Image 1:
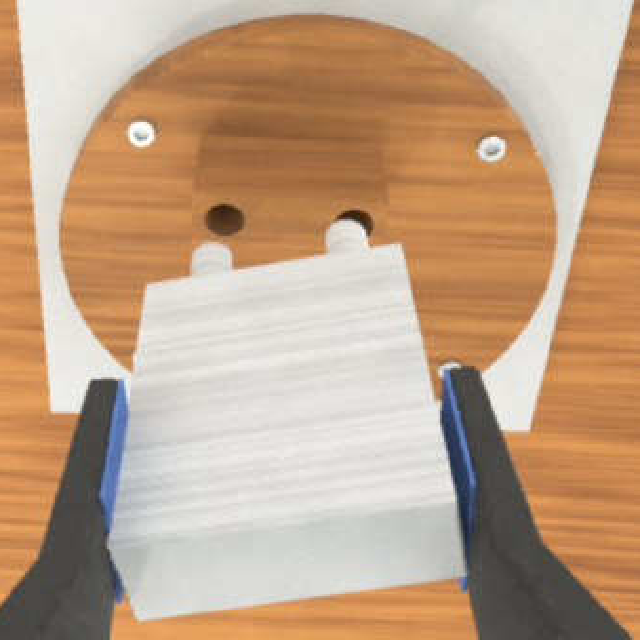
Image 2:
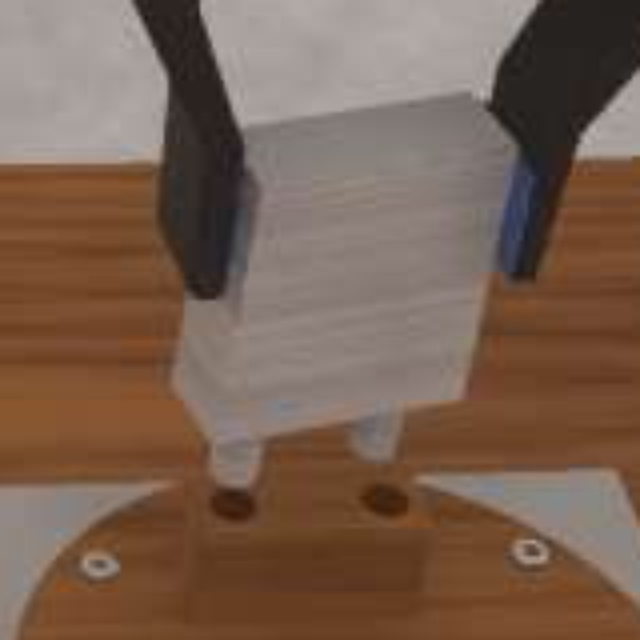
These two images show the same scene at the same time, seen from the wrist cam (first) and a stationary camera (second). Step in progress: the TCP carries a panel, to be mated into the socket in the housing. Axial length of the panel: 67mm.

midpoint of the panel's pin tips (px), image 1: (278, 245)
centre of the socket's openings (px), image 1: (289, 223)
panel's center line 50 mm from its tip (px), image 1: (286, 455)
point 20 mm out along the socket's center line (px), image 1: (290, 289)
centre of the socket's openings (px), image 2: (309, 502)
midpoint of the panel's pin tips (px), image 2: (302, 462)
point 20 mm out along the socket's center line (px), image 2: (326, 412)
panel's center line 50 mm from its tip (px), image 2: (351, 225)
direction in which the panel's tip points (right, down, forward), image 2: [-0.07, 0.85, 0.52]
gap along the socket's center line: 8 mm
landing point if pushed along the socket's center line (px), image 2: (295, 499)
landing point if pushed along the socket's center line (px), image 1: (278, 219)
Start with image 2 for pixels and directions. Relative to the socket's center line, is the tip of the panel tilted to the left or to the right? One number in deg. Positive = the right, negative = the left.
-1.0
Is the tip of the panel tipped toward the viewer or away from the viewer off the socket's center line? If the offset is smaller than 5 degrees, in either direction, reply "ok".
ok
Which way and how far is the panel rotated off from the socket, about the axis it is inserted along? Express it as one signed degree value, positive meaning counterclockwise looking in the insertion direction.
+13.7°
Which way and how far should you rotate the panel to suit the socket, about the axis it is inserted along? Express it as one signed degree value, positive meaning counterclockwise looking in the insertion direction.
-13.7°
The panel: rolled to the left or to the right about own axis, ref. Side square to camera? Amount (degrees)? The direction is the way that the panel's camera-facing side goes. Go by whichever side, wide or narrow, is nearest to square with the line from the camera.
right, 34.9 degrees
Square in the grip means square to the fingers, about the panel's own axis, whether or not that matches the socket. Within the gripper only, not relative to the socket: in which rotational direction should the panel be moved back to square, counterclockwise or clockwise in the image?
Clockwise
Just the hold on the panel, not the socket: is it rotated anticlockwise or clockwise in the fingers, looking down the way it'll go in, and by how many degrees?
Anticlockwise, 9.1°
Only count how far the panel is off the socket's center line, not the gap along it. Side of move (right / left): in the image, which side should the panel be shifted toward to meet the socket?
Right
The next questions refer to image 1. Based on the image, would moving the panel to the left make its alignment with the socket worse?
Yes
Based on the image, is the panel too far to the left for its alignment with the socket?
Yes
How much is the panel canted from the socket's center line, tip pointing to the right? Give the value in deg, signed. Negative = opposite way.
-1.4
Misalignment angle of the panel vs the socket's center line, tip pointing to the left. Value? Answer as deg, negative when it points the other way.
1.4
